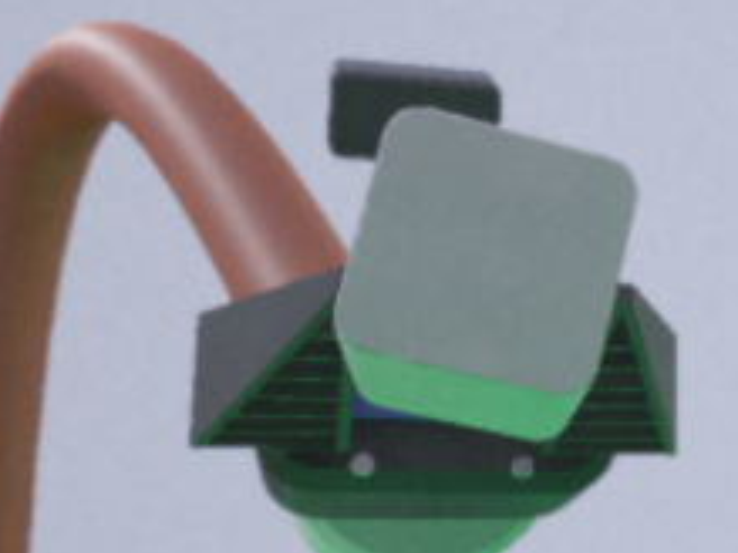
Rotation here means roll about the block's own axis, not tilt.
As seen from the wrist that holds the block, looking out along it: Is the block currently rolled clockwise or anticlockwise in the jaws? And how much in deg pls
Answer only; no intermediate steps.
anticlockwise, 12°
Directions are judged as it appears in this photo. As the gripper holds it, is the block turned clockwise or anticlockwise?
clockwise
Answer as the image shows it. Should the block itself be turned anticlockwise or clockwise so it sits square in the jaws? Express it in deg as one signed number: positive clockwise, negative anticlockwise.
-12
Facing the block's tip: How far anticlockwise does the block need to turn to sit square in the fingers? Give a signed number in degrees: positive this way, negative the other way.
12
